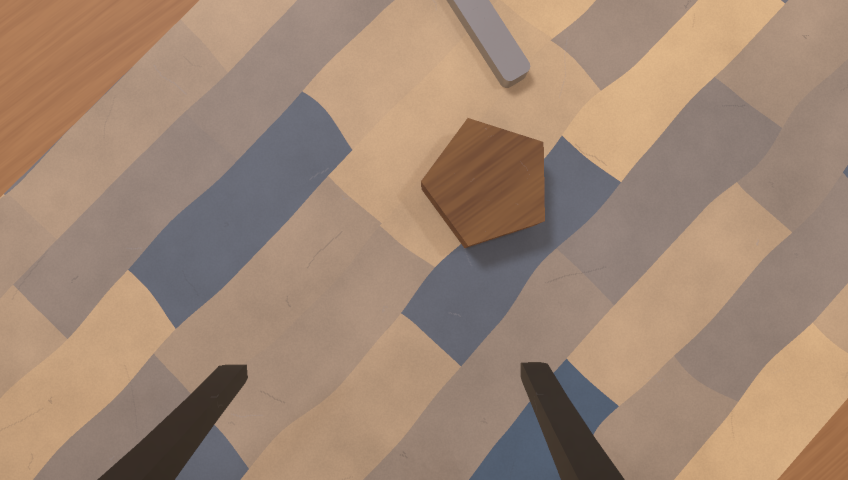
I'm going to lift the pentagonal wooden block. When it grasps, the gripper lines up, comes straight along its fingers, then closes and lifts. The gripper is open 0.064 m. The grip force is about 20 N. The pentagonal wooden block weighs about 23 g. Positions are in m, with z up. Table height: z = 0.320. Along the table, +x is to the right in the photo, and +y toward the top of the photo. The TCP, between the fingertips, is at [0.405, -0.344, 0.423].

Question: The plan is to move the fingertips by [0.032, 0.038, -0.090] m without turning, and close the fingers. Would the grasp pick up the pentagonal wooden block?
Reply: No

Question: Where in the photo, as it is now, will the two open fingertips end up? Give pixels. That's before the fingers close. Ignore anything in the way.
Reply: [404, 238] and [552, 237]

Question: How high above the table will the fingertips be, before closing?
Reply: 0.013 m
